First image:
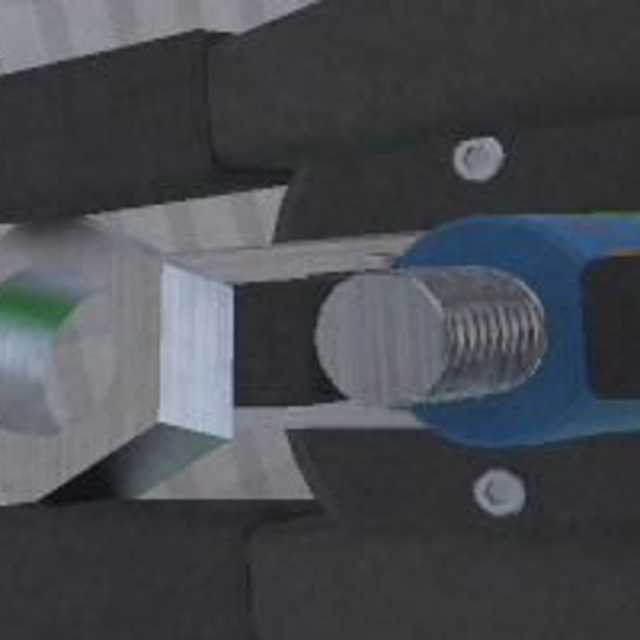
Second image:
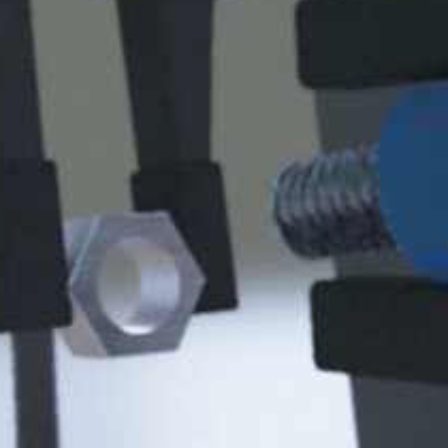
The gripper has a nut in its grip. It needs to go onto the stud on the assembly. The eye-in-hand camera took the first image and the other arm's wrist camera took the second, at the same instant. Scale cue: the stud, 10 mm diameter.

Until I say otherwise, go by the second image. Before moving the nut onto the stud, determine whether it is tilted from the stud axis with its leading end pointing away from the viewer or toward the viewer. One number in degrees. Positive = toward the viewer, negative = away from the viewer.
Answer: 11

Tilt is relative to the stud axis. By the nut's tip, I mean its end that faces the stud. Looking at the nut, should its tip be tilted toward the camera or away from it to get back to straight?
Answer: away

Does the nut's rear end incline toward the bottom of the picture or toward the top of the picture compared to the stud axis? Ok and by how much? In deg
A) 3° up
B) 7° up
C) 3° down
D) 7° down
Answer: A

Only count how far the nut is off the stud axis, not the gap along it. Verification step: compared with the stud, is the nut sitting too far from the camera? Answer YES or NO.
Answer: NO

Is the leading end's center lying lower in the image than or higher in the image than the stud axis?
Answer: Lower
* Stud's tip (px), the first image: (378, 339)
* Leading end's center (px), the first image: (116, 370)
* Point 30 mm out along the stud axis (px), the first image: (120, 357)
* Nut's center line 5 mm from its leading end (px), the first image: (72, 358)
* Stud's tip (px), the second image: (300, 212)
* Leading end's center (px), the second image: (139, 284)
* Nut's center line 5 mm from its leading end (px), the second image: (117, 285)
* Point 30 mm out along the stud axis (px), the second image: (105, 249)
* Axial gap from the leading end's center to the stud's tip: 0.024 m
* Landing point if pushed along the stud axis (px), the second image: (301, 260)
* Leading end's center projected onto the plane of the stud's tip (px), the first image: (316, 354)
